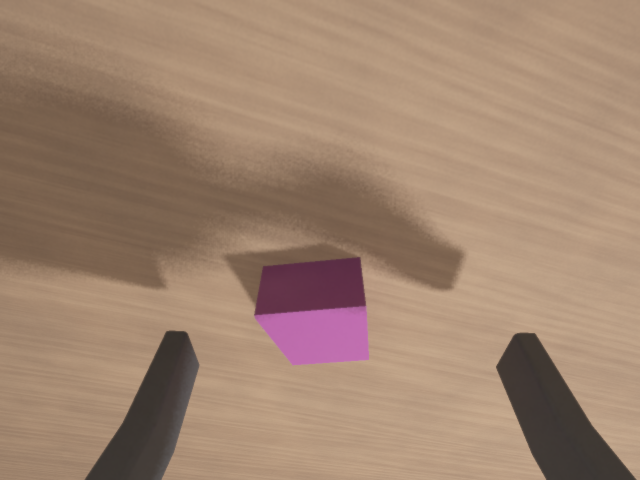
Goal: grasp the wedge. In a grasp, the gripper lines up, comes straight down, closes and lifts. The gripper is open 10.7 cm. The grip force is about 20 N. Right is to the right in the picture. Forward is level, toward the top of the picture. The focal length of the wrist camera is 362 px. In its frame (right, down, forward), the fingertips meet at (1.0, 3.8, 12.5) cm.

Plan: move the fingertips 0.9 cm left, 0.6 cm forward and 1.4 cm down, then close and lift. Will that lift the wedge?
Yes.

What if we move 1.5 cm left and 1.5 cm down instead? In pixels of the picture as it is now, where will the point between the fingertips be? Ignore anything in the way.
(308, 316)

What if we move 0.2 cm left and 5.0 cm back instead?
(338, 417)
